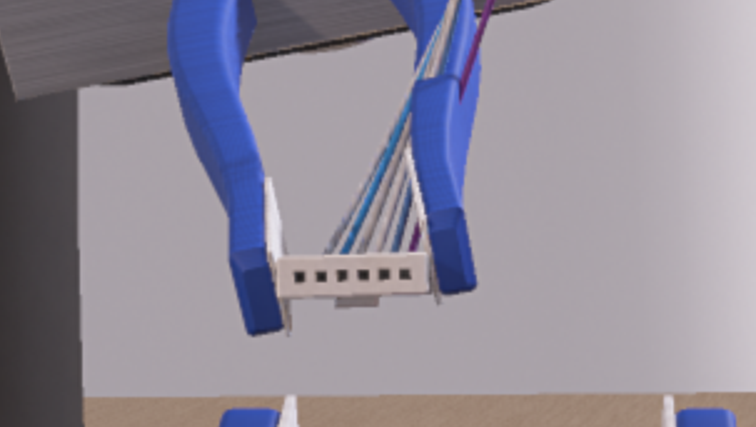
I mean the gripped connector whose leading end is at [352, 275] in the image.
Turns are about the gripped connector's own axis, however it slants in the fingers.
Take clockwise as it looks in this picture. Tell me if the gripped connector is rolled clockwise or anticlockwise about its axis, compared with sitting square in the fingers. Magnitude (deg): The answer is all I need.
Clockwise, 10°
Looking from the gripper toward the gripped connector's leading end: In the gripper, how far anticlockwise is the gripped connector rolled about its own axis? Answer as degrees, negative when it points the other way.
10
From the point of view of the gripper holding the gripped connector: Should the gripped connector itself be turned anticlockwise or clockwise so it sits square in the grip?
Clockwise
